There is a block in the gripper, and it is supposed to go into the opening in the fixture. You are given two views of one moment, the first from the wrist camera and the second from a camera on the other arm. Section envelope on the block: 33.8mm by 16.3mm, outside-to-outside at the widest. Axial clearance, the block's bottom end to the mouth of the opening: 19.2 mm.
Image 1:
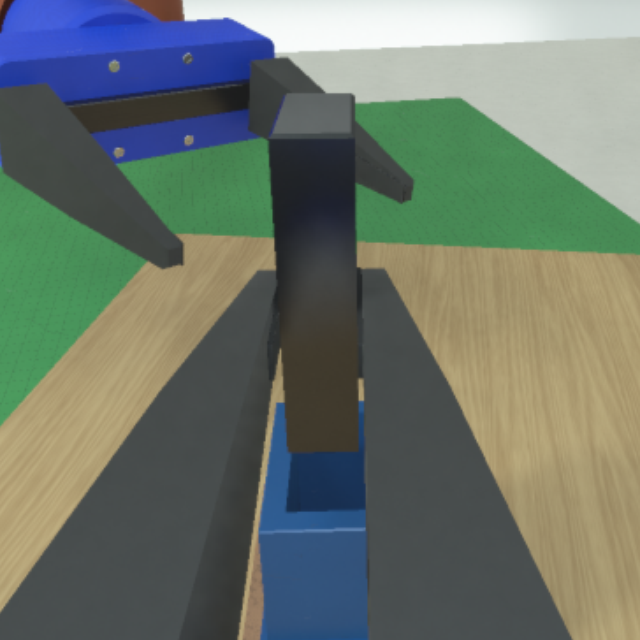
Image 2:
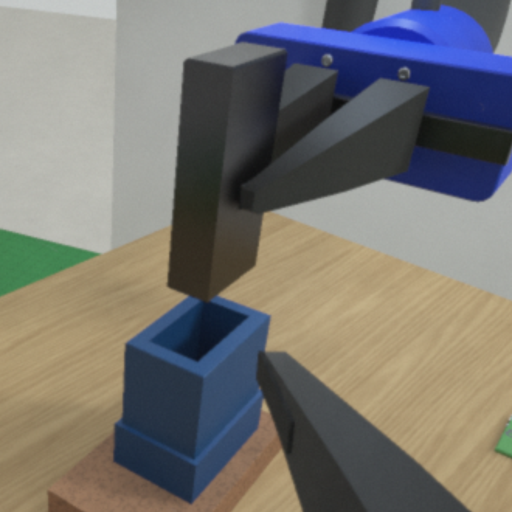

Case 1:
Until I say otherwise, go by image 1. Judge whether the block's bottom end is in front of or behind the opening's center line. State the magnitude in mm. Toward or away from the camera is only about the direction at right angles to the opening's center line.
in front, 4 mm
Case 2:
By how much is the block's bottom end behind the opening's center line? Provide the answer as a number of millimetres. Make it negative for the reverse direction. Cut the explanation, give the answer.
-4
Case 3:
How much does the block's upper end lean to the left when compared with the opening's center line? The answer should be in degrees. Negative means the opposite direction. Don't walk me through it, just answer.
0
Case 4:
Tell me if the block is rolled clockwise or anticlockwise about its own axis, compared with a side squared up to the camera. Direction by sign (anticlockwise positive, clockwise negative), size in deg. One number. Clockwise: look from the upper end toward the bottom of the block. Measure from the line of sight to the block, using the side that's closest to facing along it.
-3
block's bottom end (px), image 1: [325, 408]
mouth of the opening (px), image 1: [329, 457]
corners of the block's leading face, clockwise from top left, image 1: [300, 372], [355, 371], [355, 451], [291, 453]
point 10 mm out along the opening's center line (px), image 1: [328, 427]
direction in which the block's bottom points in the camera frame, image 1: [0.00, 0.91, 0.41]
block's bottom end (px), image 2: [212, 277]
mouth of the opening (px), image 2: [200, 328]
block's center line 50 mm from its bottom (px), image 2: [228, 138]
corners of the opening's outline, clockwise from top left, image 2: [148, 341], [203, 298], [249, 316], [197, 362]
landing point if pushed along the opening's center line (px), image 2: [207, 323]
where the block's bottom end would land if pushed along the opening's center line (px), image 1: [328, 469]
